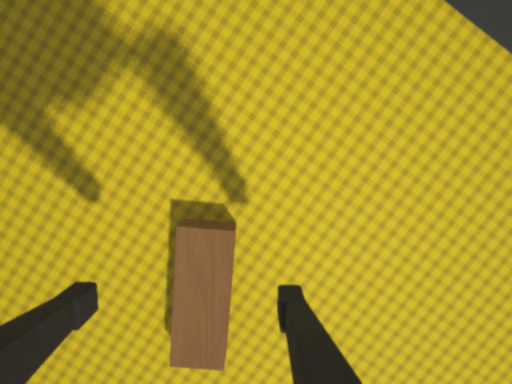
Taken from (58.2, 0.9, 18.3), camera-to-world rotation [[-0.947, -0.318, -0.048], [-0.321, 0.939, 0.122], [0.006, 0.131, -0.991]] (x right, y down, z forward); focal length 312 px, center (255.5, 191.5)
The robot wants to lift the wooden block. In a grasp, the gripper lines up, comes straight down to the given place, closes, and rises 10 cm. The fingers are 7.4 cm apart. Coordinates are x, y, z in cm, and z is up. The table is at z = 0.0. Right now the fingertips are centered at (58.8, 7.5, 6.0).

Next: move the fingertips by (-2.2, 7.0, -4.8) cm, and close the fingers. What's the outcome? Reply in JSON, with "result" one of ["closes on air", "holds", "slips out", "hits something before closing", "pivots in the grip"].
{"result": "closes on air"}
